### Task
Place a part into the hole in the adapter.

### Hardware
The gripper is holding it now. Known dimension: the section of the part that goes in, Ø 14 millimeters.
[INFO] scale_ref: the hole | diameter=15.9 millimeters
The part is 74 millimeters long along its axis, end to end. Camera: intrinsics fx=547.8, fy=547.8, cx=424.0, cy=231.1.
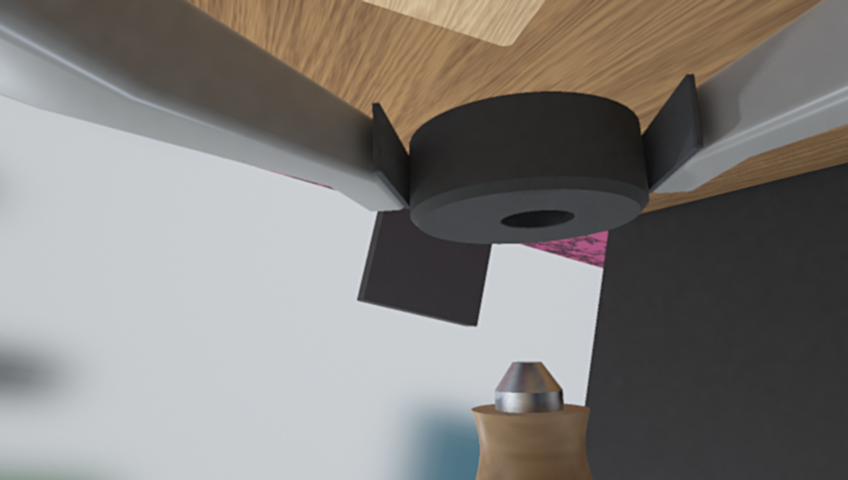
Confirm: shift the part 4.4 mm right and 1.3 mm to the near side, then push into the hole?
Yes. It's already straight, so go ahead.

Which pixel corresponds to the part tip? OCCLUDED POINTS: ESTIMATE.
(526, 362)

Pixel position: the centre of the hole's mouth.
(537, 219)

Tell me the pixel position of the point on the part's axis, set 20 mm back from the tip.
(532, 463)

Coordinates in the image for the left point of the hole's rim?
(501, 222)

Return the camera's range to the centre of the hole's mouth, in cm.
12.2 cm

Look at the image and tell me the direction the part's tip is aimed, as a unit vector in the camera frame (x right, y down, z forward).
[-0.02, -0.98, 0.19]

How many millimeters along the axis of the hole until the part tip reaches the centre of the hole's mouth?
30.1 mm

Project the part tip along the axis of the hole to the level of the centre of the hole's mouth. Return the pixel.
(517, 222)

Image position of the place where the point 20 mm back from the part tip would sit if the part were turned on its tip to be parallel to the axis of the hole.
(533, 464)

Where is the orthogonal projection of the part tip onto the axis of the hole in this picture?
(548, 361)
